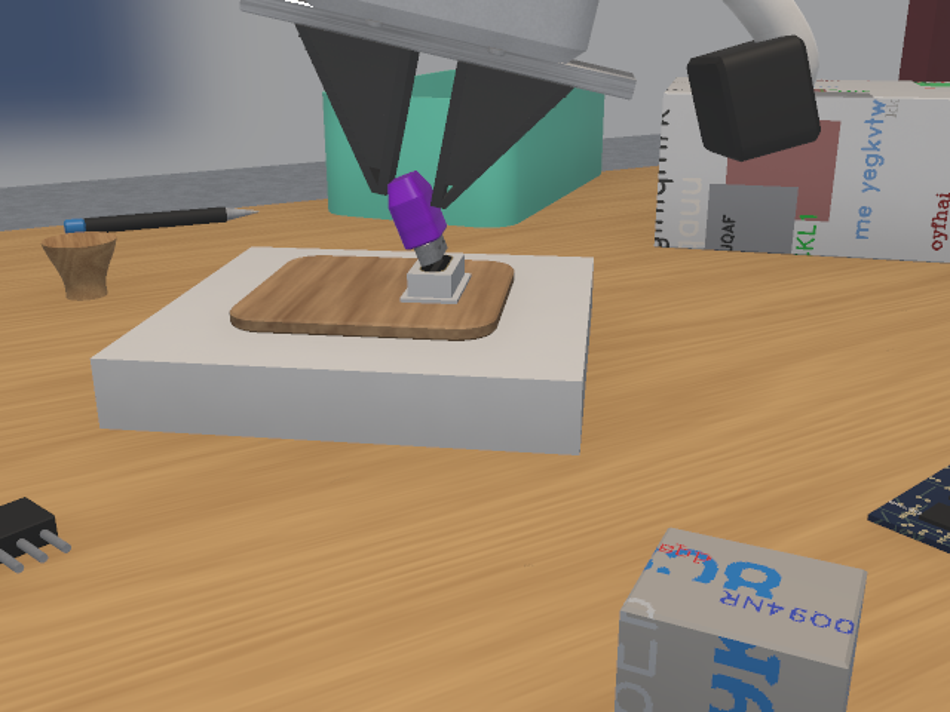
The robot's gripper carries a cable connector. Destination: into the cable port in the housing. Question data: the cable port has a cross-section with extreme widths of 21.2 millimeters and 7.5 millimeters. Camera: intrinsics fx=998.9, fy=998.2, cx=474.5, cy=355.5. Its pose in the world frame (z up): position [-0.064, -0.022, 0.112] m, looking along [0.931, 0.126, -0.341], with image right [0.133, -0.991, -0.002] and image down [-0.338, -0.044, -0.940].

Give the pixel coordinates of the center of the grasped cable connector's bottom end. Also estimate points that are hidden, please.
[434, 257]
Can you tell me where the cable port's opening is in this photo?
[436, 263]
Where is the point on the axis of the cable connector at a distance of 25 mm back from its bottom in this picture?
[403, 180]
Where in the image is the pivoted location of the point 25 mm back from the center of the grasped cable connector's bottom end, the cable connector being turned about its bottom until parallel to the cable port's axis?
[433, 175]
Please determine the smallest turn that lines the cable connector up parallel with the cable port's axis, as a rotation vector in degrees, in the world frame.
[22, -1, 0]
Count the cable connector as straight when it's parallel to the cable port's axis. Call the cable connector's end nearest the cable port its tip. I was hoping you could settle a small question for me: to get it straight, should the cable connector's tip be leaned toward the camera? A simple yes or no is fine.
No
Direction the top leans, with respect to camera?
Away from the camera.
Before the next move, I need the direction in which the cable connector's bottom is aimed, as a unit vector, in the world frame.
[-0.01, -0.37, -0.93]
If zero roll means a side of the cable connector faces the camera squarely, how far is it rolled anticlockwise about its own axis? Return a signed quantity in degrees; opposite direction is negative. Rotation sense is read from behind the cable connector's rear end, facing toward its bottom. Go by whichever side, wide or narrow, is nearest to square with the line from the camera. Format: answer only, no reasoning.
-12.1
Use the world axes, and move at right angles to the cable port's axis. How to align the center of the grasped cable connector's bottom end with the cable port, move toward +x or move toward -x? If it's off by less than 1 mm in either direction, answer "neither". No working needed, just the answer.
+x
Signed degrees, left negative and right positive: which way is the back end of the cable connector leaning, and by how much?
-21.0°
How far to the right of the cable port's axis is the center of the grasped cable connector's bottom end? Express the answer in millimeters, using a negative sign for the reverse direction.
-1
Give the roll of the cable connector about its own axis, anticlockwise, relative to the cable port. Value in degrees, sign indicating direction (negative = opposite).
2.3
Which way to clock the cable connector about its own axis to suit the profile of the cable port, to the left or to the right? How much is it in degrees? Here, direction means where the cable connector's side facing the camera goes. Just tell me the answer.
left, 2.3°
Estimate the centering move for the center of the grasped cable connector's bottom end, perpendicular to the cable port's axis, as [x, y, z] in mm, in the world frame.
[4.7, 0.3, 0.0]
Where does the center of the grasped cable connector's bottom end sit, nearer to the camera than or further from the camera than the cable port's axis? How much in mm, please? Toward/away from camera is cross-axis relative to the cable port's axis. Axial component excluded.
nearer, 5 mm
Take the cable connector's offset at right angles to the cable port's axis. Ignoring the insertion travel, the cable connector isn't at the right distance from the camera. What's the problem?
It's too close to the camera.
